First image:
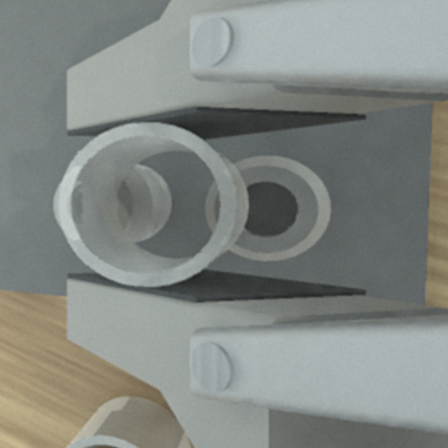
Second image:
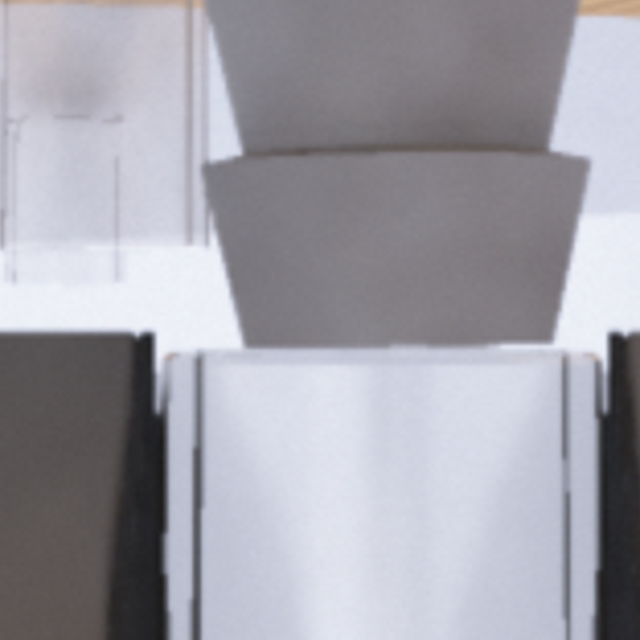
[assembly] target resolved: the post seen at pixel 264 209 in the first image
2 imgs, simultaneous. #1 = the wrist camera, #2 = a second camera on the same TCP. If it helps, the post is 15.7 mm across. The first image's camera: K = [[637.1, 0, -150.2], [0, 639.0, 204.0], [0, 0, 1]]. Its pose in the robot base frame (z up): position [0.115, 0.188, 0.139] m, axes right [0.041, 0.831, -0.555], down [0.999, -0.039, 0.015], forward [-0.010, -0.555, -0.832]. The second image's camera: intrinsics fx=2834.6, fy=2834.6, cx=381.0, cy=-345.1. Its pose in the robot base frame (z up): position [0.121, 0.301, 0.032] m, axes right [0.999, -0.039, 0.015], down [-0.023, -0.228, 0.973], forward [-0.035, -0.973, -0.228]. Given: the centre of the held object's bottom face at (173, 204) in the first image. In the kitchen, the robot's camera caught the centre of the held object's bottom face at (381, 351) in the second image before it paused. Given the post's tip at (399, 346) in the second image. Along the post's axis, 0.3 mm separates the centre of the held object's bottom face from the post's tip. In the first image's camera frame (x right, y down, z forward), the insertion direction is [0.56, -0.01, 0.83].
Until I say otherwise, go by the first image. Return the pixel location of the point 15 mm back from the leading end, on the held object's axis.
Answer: (156, 204)
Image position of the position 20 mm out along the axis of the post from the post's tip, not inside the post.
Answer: (261, 213)
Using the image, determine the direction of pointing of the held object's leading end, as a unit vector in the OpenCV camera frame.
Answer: [0.57, 0.00, 0.82]
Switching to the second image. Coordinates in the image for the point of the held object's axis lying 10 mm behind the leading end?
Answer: (381, 593)
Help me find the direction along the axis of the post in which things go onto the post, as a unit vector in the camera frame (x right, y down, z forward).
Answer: [-0.01, -0.97, 0.23]
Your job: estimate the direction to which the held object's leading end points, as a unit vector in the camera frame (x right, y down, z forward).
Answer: [0.00, -0.98, 0.21]
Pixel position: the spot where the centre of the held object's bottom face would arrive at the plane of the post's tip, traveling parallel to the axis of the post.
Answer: (381, 343)
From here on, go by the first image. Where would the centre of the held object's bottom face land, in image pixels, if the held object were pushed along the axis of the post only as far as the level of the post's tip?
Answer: (173, 204)
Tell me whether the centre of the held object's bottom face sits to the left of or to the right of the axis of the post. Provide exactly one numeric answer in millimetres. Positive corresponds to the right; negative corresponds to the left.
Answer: -11.4
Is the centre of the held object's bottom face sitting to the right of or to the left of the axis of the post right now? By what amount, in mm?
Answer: Left, 11.4 mm
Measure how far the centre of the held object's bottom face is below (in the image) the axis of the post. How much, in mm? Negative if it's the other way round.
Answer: -0.6
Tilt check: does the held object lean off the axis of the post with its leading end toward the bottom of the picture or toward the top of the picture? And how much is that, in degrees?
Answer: Down, 1°
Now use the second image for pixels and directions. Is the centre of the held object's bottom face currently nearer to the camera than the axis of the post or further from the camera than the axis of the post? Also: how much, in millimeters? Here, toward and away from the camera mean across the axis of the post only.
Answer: Further, 11.4 mm
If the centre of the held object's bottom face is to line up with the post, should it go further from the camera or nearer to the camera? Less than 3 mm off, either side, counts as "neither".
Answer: Nearer
